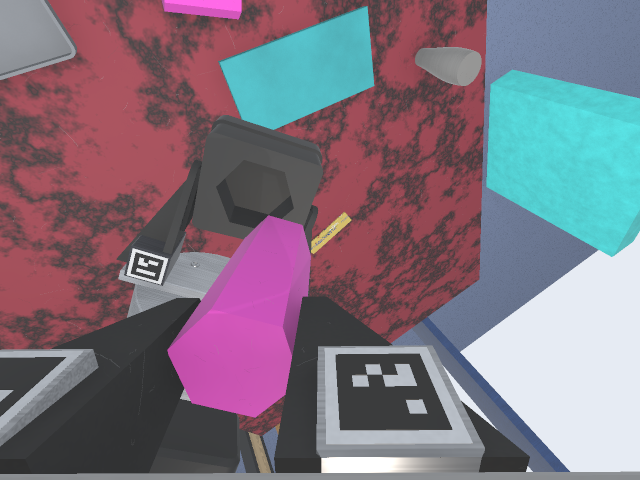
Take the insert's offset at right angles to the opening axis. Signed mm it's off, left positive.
-10.7 mm
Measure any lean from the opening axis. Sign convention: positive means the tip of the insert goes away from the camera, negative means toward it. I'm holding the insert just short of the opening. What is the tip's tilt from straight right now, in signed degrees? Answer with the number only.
10
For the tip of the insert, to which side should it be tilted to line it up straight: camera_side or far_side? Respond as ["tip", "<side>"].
["tip", "camera_side"]
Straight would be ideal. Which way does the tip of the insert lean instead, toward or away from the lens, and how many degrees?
Away from the lens, 10°
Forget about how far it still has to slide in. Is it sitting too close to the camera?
No
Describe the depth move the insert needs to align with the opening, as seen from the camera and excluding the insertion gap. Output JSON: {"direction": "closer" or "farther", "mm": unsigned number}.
{"direction": "closer", "mm": 15.0}
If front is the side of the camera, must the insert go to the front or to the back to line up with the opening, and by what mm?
To the front, 15.0 mm.
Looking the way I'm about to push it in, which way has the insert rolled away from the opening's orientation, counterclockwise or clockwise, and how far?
Counterclockwise, 2°.
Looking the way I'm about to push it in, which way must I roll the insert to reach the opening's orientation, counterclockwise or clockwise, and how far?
Clockwise, 2°.
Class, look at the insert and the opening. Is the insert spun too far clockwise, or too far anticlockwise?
anticlockwise
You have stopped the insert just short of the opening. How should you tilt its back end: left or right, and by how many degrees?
Right, 7°
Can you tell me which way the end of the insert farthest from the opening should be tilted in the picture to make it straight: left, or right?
Right
